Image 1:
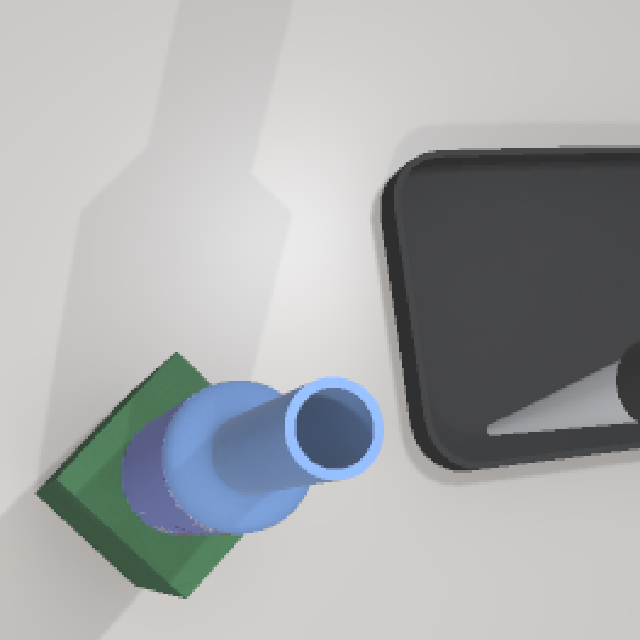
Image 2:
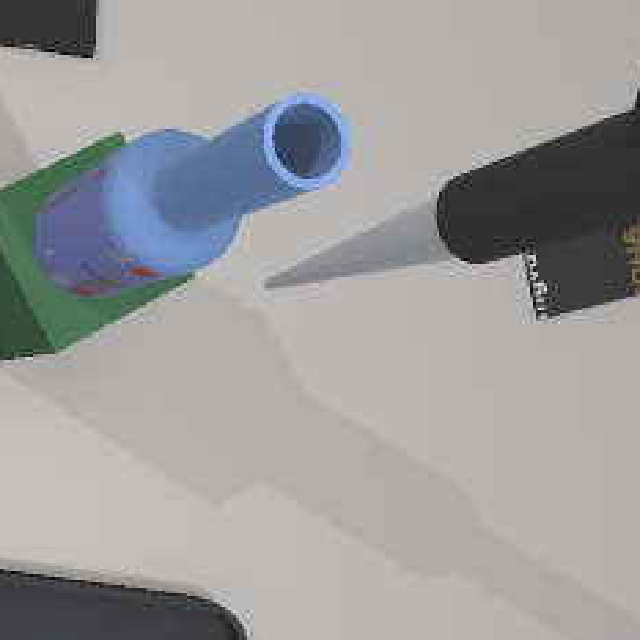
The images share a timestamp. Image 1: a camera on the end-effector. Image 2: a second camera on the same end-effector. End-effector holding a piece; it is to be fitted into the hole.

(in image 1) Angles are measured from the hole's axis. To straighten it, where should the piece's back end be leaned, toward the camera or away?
It should be leaned away from the camera.
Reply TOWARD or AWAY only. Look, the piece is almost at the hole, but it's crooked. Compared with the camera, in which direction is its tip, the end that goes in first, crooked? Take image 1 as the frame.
AWAY
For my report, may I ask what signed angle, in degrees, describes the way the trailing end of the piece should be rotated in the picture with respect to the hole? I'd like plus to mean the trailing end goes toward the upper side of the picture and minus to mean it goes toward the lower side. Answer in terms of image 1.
-2°
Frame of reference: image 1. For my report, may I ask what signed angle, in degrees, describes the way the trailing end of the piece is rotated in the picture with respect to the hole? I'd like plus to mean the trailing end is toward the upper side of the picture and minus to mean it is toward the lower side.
+2°
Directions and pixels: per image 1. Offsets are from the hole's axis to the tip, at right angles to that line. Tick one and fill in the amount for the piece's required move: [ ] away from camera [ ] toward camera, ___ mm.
Toward camera, 24.2 mm
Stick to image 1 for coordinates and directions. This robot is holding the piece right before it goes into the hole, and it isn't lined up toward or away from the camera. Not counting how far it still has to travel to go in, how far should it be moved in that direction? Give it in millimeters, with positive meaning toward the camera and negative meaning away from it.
+24.2 mm
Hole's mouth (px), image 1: (334, 428)
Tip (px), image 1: (491, 429)
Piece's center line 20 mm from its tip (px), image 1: (540, 416)
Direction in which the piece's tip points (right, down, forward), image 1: [-0.22, 0.02, 0.98]
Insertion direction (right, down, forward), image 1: [-0.28, 0.00, 0.96]
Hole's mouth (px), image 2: (307, 141)
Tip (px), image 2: (267, 284)
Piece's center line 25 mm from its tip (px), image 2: (344, 260)
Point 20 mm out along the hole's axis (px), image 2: (365, 114)
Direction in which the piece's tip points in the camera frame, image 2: [-0.38, 0.09, 0.92]
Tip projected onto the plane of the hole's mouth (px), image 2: (264, 285)
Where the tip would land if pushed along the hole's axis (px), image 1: (488, 430)
